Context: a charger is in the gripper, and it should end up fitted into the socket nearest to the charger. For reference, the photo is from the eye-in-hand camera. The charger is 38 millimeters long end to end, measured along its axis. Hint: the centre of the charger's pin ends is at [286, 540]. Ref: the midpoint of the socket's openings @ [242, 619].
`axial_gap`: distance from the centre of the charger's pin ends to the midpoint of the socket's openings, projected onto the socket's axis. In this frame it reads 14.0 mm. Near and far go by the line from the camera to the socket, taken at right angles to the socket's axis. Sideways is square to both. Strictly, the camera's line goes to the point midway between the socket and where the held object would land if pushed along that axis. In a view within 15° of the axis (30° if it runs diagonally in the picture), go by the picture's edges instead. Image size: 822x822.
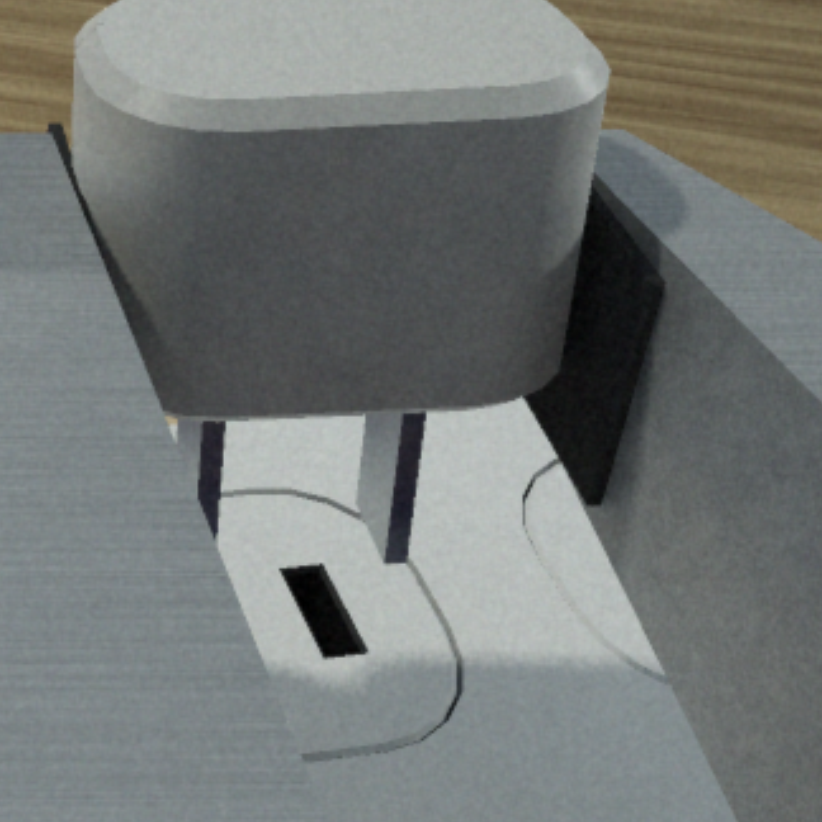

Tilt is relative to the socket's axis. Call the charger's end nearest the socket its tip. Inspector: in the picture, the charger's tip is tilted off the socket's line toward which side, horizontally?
Right
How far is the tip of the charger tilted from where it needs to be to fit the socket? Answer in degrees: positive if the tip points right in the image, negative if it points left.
+8°
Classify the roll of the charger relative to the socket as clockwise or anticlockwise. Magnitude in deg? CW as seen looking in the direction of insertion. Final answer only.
9 degrees clockwise
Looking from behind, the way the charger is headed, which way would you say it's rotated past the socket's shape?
Clockwise.
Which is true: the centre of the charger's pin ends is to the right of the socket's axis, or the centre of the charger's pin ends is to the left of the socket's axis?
right
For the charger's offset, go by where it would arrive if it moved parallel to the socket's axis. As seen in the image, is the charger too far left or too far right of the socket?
Too far right
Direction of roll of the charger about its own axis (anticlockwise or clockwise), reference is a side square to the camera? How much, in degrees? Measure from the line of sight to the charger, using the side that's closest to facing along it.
18 degrees anticlockwise
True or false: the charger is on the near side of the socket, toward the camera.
True
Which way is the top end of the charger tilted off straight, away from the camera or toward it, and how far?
Away from the camera, 7 degrees
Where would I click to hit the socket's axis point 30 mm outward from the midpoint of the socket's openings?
[324, 326]
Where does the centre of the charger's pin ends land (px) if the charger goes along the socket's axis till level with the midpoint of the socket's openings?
[249, 668]
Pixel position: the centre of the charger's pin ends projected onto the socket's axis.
[278, 492]
